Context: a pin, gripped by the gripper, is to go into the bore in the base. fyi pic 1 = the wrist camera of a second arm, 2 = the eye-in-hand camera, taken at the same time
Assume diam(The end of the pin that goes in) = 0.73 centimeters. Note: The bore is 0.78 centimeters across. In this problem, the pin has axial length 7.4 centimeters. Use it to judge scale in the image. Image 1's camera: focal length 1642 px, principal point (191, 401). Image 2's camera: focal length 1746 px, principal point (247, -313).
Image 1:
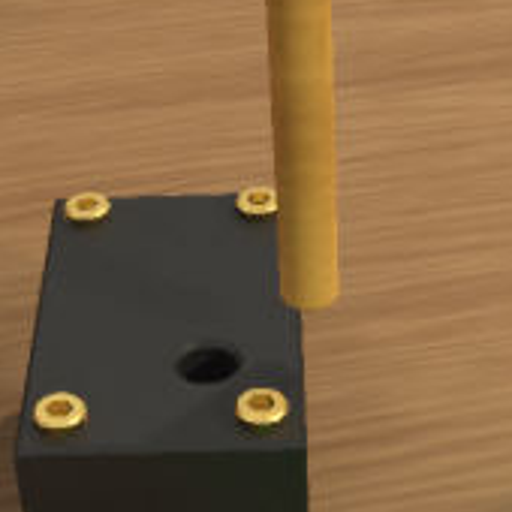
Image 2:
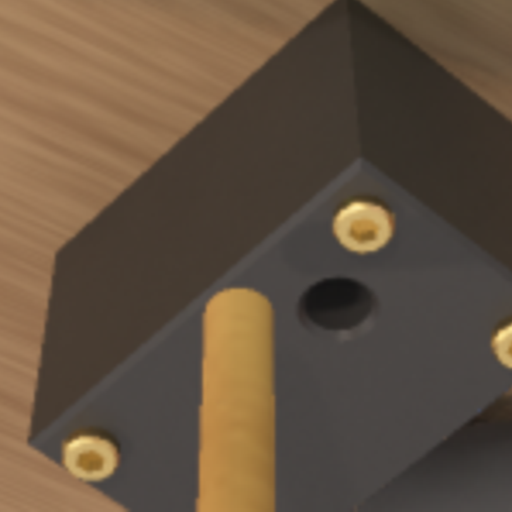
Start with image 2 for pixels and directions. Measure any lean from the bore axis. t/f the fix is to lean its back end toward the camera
true
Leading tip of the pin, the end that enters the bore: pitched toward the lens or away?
Toward the lens
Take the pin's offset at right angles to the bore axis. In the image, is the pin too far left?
Yes
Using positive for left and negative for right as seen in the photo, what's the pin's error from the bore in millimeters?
+11 mm
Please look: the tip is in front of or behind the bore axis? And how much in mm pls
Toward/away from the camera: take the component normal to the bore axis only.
in front, 8 mm
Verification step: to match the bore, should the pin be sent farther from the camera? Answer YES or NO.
YES
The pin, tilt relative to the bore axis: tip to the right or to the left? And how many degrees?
0°
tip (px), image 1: (309, 299)
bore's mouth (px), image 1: (207, 361)
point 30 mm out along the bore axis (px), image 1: (194, 161)
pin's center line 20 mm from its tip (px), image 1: (304, 161)
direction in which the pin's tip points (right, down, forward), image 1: [0.08, 0.78, 0.61]
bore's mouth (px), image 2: (338, 309)
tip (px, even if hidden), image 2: (239, 307)
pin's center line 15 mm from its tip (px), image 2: (237, 420)
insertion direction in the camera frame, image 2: [0.00, -0.39, 0.92]
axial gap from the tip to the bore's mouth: 8 mm
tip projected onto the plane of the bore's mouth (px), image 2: (239, 256)
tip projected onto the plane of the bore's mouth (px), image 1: (310, 348)
